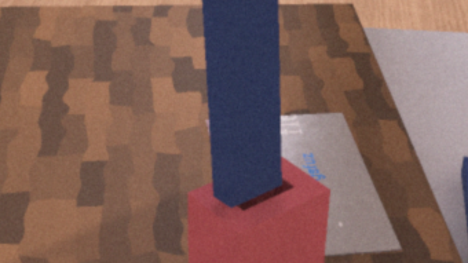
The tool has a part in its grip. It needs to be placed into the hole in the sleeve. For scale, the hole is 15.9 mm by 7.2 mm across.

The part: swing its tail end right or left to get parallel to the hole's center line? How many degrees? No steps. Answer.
Right, 4°
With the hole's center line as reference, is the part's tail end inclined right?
No
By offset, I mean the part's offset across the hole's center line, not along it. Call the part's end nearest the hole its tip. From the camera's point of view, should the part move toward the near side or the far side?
Toward the far side.
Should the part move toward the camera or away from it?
away
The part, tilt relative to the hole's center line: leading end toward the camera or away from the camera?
Toward
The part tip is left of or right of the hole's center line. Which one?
Left
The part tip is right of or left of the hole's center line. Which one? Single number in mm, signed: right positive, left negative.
-2.8
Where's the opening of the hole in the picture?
[259, 191]
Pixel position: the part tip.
[248, 190]
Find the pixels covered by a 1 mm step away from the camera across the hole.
2.4
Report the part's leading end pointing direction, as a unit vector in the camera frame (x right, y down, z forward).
[0.02, 0.88, 0.48]
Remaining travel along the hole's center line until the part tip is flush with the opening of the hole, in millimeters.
1.5 mm
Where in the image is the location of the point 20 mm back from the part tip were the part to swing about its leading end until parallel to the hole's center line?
[250, 119]
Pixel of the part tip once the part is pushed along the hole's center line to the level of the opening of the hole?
[247, 195]
